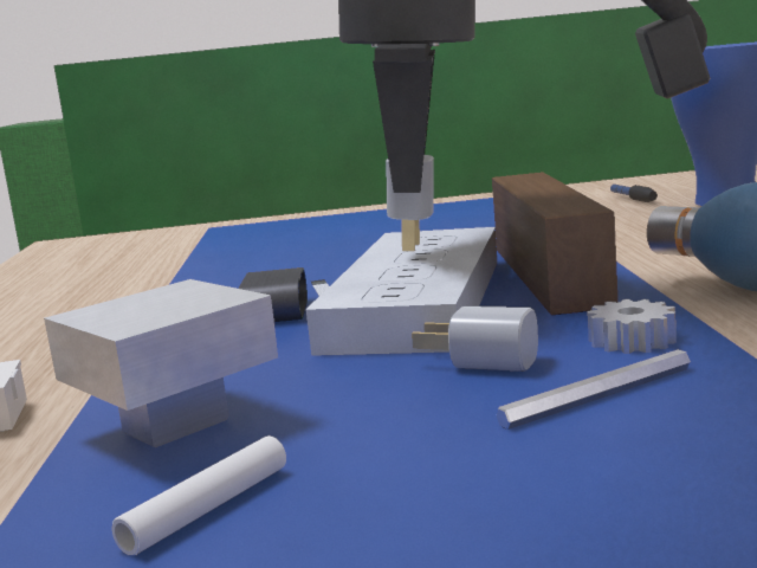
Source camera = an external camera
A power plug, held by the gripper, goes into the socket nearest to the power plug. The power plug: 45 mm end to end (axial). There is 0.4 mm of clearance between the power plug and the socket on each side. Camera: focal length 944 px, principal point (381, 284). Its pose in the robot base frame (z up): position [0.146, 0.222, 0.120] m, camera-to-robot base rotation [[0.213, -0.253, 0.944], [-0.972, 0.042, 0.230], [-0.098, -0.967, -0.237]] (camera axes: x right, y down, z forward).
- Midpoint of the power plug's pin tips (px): (410, 248)
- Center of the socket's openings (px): (421, 256)
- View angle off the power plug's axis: 76 degrees
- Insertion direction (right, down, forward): [0.10, 0.97, 0.24]
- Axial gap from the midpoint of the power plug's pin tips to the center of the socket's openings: 5 mm
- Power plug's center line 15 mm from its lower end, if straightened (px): (408, 218)
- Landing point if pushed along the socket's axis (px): (411, 257)
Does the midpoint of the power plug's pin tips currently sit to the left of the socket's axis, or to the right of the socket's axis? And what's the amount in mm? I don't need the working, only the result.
5 mm left
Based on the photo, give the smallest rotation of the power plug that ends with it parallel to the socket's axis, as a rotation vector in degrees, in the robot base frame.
[-5, 2, 0]
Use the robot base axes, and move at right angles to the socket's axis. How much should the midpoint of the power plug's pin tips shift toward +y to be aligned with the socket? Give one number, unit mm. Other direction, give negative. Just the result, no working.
-5
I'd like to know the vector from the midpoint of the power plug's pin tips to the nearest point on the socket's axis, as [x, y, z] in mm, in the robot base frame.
[0.6, -4.6, 0.0]
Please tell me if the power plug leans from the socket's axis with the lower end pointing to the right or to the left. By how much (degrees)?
5 degrees left
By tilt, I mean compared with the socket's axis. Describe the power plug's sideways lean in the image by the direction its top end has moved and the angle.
Right, 5°
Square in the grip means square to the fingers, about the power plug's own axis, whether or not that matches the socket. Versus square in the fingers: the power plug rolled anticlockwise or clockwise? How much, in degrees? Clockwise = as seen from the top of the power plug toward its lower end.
8 degrees clockwise
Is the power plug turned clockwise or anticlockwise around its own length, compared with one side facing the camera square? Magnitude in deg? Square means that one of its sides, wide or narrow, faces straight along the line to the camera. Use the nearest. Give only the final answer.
11 degrees clockwise
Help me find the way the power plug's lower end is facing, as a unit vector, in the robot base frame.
[0.03, 0.09, -1.00]
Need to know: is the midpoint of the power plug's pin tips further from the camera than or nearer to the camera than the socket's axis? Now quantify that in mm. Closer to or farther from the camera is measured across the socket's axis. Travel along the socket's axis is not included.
Unclear from this view: somewhere between 6 mm nearer and 6 mm further. A closer look or another angle would help.
